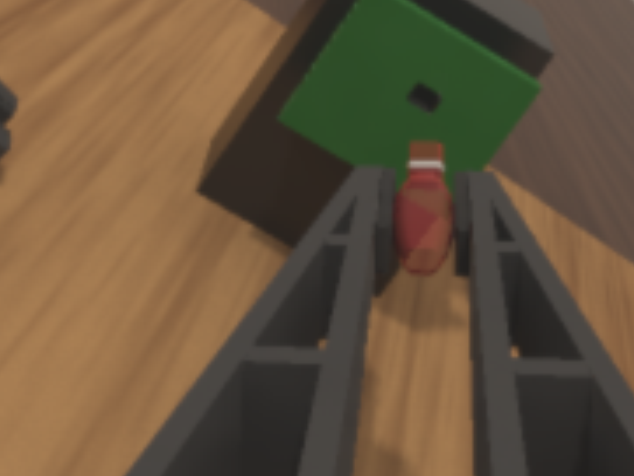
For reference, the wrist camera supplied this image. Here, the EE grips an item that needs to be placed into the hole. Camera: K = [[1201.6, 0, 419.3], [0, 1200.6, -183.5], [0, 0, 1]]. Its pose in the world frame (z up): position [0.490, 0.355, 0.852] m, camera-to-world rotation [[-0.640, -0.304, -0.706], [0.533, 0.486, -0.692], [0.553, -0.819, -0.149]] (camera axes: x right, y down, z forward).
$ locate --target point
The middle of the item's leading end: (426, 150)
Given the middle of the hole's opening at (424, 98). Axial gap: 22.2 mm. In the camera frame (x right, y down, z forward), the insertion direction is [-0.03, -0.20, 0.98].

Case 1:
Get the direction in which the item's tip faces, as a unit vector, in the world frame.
[-0.69, -0.72, -0.06]
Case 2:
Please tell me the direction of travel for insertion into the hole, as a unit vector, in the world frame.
[-0.62, -0.79, 0.00]
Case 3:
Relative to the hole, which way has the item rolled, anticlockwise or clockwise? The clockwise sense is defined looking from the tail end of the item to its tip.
anticlockwise
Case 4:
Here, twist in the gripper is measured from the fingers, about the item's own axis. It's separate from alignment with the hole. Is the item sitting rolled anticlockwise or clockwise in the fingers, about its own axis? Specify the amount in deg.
Unclear from this view: somewhere between 9.0° clockwise and 22.0° anticlockwise. A closer look or another angle would help.
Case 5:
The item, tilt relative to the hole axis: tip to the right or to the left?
right
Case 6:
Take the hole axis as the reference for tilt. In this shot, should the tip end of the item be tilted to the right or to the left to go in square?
It should be tilted to the left.
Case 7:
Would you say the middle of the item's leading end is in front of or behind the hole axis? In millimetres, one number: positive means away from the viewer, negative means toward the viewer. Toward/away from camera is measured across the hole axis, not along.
-1.9
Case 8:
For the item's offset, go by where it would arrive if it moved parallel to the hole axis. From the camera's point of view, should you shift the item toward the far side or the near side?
The far side
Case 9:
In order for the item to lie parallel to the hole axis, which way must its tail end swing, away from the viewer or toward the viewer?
away
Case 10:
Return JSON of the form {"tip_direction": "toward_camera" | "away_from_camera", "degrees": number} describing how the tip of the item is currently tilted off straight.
{"tip_direction": "away_from_camera", "degrees": 6.2}
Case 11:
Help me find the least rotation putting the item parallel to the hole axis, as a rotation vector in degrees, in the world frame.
[-3, 2, 6]
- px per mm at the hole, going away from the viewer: 5.7
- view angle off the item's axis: 20.8°
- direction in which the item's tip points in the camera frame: [0.02, -0.09, 1.00]
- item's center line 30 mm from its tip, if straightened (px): (433, 266)
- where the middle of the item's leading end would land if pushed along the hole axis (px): (421, 87)
